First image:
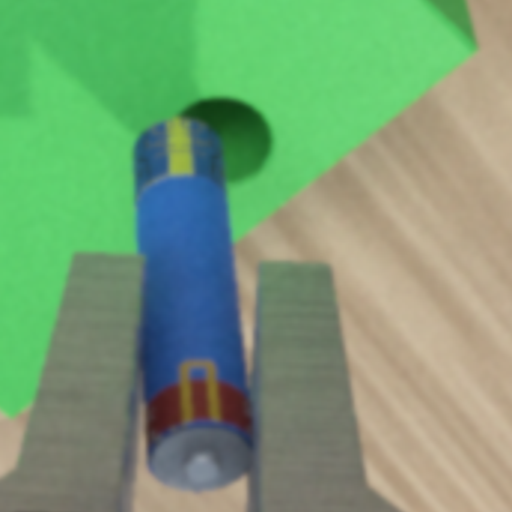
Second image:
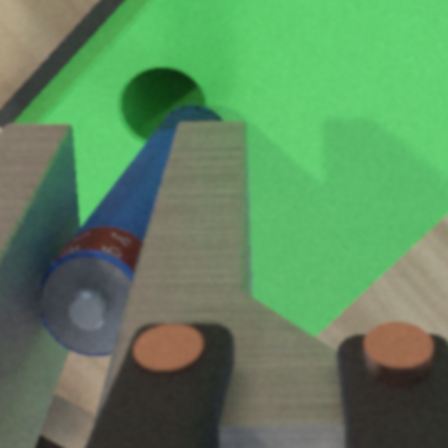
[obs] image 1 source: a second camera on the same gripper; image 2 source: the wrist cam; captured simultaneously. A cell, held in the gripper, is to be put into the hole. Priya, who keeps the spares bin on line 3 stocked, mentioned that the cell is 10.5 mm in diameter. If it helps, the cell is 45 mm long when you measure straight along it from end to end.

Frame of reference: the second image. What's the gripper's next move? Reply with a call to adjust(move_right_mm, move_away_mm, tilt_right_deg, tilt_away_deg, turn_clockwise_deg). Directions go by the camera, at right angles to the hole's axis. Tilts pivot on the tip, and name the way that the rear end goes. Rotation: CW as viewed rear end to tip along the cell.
adjust(-5.5, -0.6, 8, 7, 0)
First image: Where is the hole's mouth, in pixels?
[221, 143]
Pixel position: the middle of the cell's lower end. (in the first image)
[177, 150]
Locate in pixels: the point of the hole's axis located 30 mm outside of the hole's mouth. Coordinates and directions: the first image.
[215, 297]
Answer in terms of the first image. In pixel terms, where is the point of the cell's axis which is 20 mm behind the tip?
[187, 276]
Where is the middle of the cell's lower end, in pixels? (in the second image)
[194, 140]
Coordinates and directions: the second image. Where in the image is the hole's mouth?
[163, 107]
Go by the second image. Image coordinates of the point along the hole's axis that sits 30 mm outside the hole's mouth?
[123, 231]
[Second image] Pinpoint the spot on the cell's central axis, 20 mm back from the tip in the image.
[157, 200]
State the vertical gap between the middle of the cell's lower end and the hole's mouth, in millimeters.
5.7
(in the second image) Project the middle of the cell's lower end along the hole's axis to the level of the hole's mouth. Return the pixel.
[199, 121]
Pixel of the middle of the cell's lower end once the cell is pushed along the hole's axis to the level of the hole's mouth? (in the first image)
[179, 125]
